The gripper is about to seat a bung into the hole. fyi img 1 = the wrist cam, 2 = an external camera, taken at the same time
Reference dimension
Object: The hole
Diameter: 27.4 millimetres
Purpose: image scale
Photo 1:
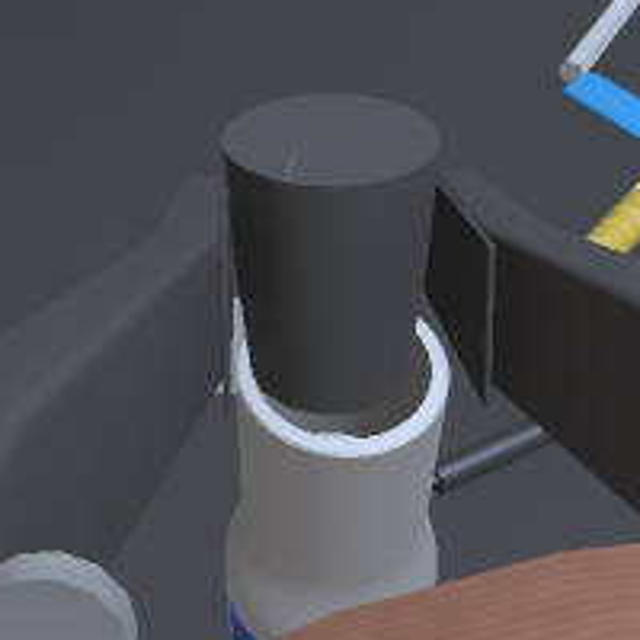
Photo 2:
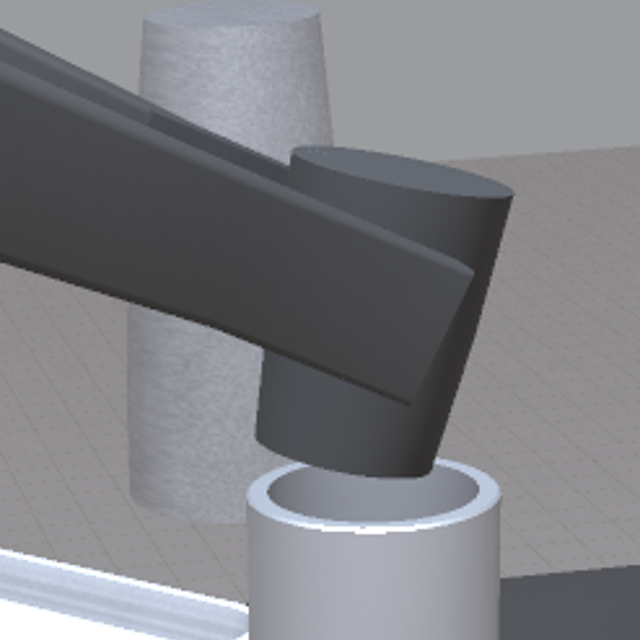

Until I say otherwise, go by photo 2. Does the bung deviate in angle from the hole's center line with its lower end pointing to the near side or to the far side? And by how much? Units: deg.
4° to the near side
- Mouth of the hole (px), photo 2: [373, 489]
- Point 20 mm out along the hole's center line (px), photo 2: [372, 339]
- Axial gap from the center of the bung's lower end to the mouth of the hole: 4.7 mm
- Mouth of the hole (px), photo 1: [341, 364]
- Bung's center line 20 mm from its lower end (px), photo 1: [329, 246]
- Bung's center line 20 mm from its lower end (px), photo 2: [374, 301]
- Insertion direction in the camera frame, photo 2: [0.04, 0.92, 0.38]
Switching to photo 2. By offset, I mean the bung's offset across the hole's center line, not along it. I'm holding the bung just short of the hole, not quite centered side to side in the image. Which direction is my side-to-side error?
Leftward.
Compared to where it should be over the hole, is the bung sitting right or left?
left
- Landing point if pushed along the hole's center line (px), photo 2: [343, 486]
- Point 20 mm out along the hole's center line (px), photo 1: [347, 272]
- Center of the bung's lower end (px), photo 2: [342, 452]
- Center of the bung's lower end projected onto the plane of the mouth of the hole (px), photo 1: [328, 382]
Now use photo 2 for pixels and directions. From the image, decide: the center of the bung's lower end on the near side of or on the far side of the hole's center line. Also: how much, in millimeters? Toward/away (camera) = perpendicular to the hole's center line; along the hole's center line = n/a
1.4 mm to the far side
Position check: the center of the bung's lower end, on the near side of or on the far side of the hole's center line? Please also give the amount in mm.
1.4 mm to the far side
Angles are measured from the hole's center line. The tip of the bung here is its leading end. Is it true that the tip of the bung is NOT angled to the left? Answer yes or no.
no
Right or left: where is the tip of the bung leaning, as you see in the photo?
left
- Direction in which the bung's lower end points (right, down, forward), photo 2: [-0.17, 0.93, 0.33]
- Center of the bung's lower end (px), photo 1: [328, 362]
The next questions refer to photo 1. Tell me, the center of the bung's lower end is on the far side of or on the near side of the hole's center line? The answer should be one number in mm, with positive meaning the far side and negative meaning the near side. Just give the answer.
-3.6
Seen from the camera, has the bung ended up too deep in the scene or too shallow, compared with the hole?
Too shallow
